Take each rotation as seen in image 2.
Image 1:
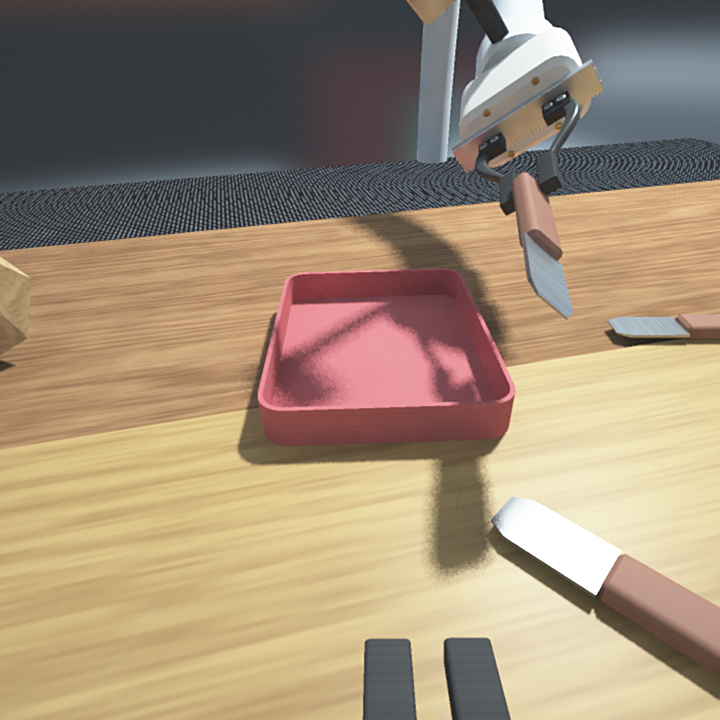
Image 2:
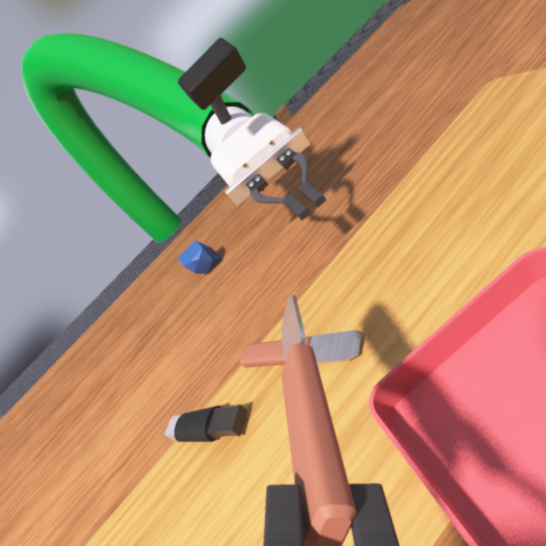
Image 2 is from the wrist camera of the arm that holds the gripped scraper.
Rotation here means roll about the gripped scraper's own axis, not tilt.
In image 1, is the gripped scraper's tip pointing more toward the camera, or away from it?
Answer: Toward

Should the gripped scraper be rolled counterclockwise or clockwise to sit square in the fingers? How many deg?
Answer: Counterclockwise, 16°

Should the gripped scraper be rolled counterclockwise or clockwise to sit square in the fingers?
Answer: Counterclockwise
